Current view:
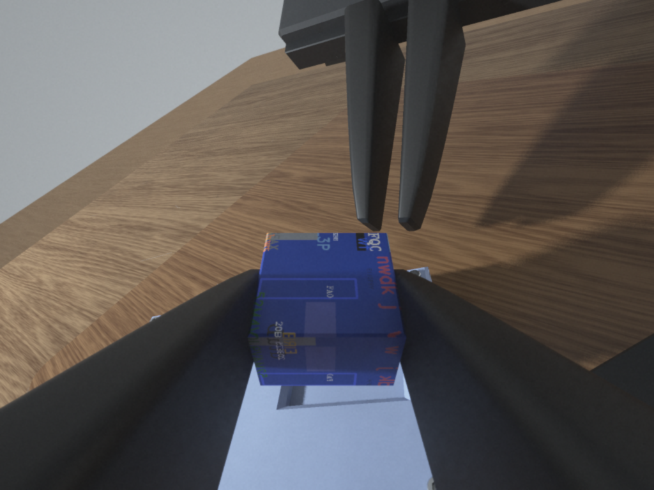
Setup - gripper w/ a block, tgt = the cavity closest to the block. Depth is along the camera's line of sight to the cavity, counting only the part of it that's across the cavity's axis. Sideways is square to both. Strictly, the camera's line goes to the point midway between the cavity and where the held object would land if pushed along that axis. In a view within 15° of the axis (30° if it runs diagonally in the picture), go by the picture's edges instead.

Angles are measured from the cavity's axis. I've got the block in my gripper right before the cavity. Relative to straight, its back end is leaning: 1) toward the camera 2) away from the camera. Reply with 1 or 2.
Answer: 1
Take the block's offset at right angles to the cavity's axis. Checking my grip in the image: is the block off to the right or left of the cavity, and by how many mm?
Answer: Left, 2.5 mm
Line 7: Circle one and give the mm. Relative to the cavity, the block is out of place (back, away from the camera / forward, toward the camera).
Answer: Forward, toward the camera, 4.6 mm
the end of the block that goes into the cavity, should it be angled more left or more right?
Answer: right
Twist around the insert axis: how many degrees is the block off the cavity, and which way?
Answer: 5°, counterclockwise
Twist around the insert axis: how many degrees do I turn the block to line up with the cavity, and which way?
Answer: 5°, clockwise
